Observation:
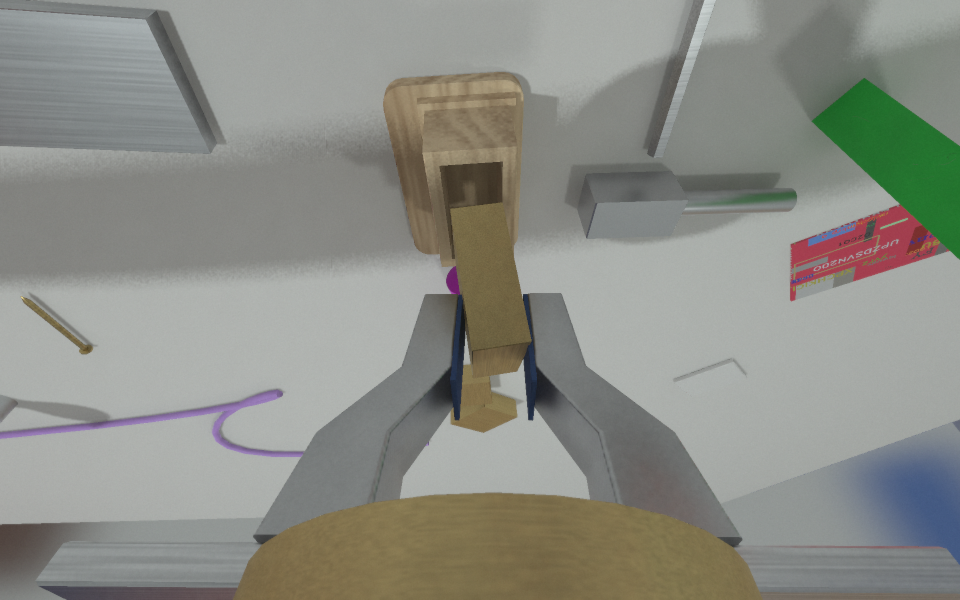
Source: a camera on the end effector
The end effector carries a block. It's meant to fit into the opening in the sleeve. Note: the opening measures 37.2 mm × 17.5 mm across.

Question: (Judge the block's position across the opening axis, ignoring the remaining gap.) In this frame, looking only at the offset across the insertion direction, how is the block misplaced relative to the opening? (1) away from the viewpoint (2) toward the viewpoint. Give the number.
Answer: 1
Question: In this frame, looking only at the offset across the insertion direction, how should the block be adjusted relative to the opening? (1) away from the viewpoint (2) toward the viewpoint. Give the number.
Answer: 2
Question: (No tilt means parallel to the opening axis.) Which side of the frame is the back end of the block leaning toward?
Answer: Right
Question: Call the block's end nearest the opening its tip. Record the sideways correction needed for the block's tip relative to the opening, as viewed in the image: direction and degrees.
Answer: Right, 5°
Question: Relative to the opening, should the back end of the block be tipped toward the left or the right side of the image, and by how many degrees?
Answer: Toward the left side, 5 degrees
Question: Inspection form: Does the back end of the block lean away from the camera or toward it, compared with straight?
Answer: The back end leans 17° away from the camera.
